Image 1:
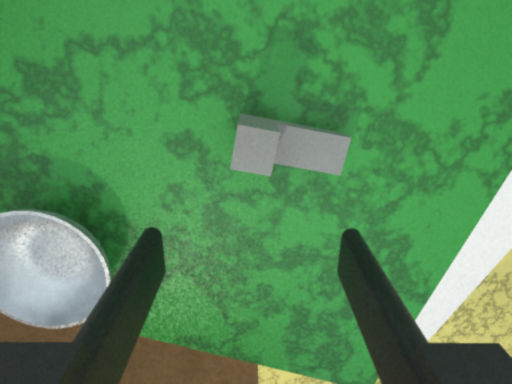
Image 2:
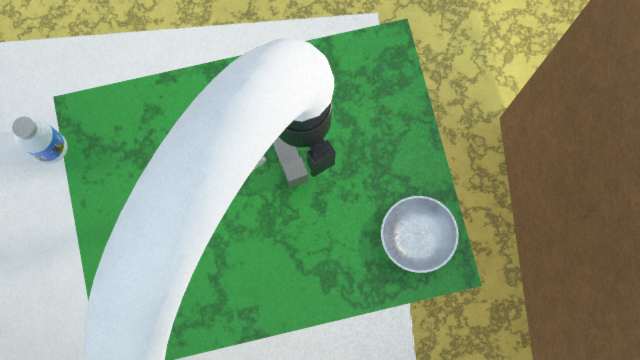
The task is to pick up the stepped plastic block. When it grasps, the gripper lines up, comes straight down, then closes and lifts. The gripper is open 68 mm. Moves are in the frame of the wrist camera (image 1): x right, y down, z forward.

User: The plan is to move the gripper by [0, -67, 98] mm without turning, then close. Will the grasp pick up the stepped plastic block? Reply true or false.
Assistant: true

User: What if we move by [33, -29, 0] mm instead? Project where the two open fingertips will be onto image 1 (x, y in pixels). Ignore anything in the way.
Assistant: [249, 175] and [421, 177]

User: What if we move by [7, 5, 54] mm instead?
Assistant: [204, 243] and [327, 244]

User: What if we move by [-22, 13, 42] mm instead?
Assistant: [146, 260] and [276, 261]

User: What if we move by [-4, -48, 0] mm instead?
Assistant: [154, 129] and [327, 131]

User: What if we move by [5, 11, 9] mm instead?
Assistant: [181, 272] and [343, 273]

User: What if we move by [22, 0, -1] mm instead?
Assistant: [221, 251] and [395, 252]

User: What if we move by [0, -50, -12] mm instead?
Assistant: [156, 116] and [346, 118]

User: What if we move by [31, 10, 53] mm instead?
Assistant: [247, 250] and [369, 251]
